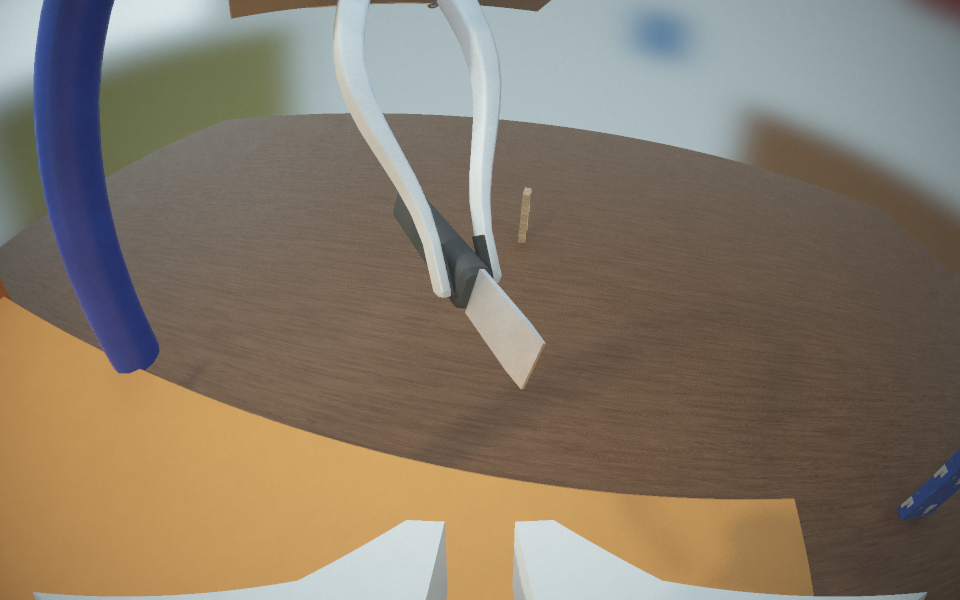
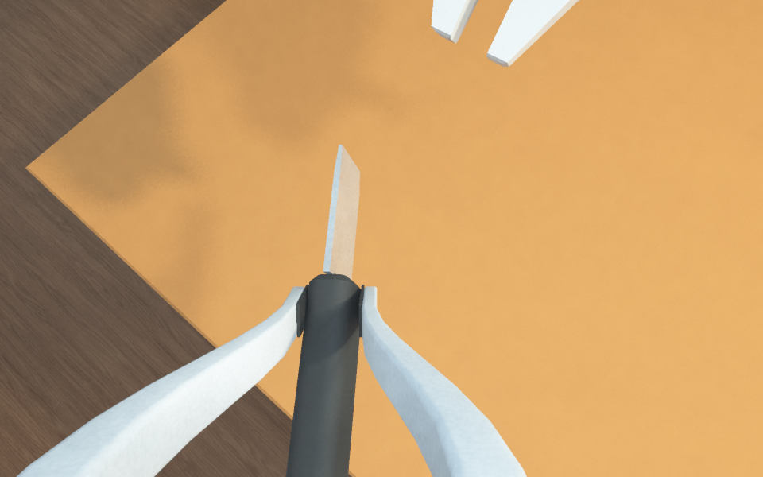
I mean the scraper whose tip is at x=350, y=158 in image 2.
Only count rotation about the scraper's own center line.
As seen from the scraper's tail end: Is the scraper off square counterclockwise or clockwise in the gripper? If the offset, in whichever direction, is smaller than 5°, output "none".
counterclockwise
